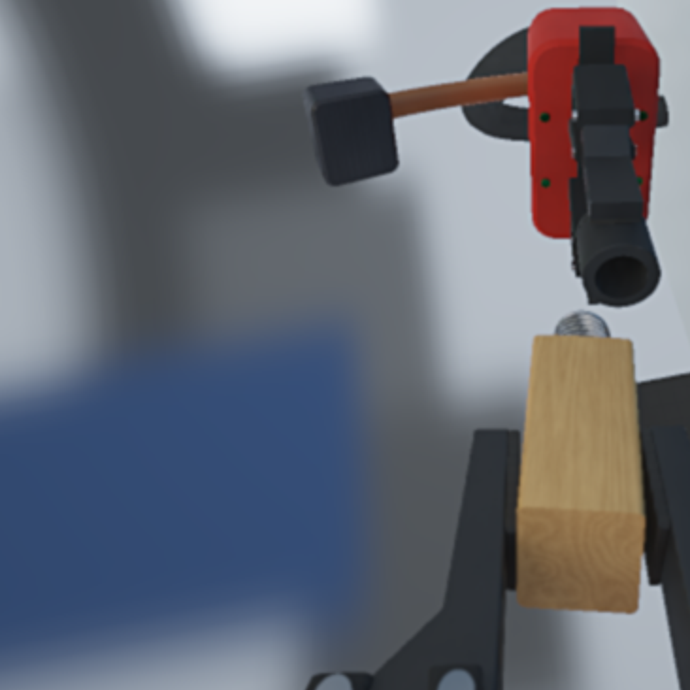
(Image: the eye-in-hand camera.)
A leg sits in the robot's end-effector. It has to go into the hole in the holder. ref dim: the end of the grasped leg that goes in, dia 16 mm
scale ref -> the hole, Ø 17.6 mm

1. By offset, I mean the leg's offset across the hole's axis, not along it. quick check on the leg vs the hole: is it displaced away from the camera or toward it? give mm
toward the camera, 9 mm

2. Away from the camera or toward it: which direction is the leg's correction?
Away from the camera.

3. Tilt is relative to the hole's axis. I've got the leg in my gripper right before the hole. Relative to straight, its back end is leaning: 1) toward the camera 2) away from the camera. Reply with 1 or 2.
1

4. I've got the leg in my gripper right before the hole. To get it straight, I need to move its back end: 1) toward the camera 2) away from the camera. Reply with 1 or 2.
2

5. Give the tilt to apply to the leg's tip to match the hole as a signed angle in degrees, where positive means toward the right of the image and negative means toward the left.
-3°

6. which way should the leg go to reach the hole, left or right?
right
